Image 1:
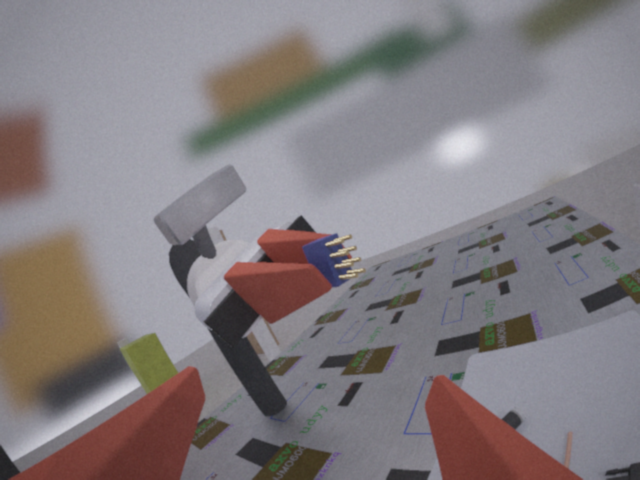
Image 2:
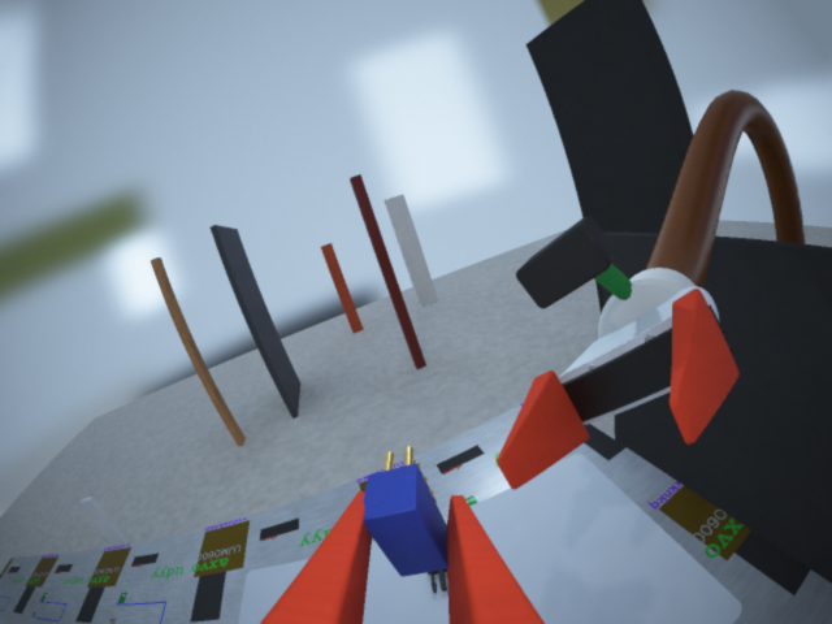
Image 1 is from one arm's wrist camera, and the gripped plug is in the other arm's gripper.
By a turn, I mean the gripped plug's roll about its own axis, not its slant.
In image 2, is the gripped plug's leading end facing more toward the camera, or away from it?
Away
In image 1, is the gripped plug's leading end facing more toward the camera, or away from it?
Toward
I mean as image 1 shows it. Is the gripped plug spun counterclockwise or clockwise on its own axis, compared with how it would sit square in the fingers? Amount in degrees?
Clockwise, 21.7°
